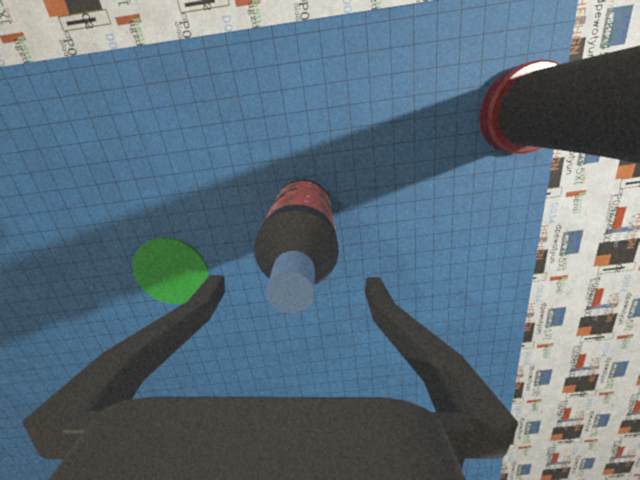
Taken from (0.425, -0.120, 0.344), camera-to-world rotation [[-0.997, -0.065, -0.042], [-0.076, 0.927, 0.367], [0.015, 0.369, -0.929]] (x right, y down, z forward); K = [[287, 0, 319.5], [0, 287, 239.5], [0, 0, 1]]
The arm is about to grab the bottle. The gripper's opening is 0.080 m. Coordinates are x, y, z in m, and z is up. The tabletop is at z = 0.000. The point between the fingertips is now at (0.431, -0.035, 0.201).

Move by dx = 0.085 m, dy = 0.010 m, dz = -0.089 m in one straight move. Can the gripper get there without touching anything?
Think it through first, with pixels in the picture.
Path of the gripper's tip: (295, 285) to (202, 236)
Height above the table: 0.201 m to 0.112 m
After 0.043 m, a finger hits the bottle at (313, 270).
Answer: No

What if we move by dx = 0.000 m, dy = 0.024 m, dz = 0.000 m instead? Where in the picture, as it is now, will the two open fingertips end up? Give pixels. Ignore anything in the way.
(226, 320) and (359, 321)

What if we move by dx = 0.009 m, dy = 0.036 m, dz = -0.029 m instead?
(225, 307) and (338, 308)

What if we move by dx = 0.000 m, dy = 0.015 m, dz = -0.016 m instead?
(233, 292) and (358, 294)

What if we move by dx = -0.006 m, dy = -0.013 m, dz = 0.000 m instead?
(233, 264) and (378, 266)

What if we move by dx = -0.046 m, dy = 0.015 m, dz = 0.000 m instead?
(304, 311) and (438, 312)

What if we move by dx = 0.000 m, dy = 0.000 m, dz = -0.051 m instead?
(245, 248) and (354, 250)

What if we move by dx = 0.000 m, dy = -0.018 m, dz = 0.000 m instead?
(223, 255) and (369, 257)

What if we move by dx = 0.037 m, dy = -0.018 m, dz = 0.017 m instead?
(135, 264) and (300, 267)
